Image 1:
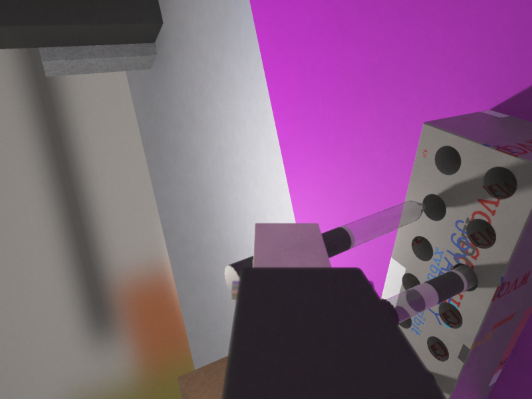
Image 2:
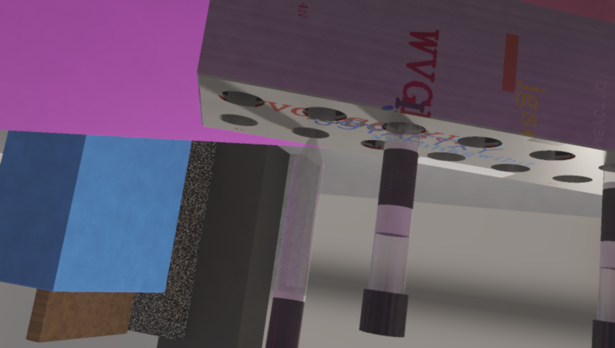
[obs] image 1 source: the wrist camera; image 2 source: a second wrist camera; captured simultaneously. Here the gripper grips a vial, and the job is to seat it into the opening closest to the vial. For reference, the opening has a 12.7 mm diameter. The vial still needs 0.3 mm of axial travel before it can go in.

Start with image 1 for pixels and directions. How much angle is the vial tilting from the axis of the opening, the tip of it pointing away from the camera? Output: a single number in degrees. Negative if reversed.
+5
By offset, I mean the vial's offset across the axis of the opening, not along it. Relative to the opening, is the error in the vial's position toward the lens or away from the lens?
Away from the lens
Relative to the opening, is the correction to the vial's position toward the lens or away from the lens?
Toward the lens
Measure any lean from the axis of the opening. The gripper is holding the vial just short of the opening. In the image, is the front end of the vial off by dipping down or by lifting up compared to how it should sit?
up
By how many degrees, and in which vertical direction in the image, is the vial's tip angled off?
3° up
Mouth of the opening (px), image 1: (433, 207)
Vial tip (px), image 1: (423, 206)
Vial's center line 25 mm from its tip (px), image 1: (388, 220)
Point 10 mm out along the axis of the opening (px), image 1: (418, 212)
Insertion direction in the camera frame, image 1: [0.88, -0.22, 0.43]
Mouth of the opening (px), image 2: (310, 132)
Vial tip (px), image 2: (313, 138)
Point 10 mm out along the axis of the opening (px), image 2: (305, 163)
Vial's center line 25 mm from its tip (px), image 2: (302, 211)
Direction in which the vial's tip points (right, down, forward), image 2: [0.14, -0.95, 0.27]
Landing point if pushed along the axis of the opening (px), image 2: (313, 137)
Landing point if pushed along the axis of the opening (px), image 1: (423, 205)
